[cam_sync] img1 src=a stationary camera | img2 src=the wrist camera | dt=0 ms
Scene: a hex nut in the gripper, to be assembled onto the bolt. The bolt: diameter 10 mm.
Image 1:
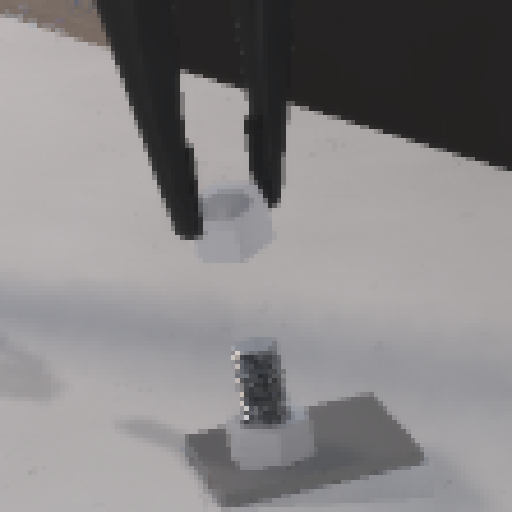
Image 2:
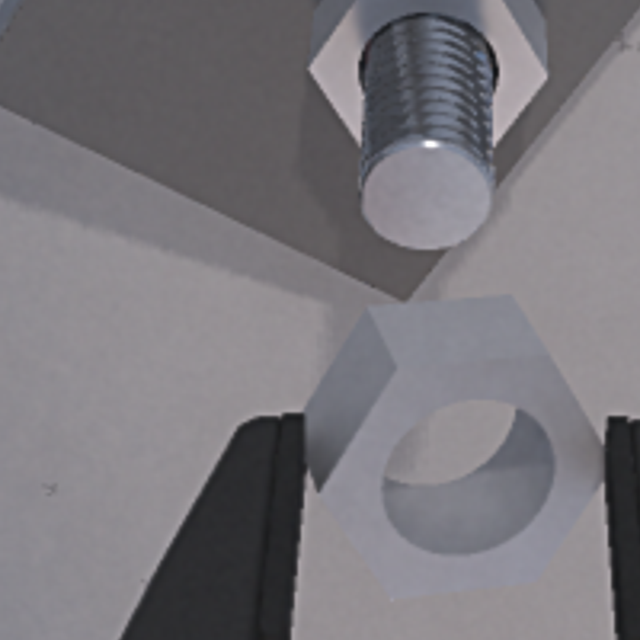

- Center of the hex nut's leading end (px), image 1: [232, 240]
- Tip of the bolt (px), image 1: [253, 343]
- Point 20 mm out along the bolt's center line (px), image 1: [237, 250]
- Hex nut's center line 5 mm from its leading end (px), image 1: [227, 220]
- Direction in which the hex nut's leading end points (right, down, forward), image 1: [0.19, 0.77, 0.61]
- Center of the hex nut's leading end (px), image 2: [434, 411]
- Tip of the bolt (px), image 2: [426, 198]
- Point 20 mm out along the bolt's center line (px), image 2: [422, 383]
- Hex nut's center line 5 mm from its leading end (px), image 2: [454, 450]
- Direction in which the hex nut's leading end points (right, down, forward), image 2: [-0.26, -0.43, 0.87]
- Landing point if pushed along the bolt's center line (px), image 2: [437, 200]
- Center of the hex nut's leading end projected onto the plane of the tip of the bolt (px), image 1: [250, 344]
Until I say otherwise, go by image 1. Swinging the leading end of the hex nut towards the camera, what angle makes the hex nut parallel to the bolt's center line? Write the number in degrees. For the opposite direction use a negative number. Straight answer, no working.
19
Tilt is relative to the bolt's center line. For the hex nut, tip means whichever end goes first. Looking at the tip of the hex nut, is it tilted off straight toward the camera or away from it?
Away
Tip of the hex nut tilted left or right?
Right
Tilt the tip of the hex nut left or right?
Left
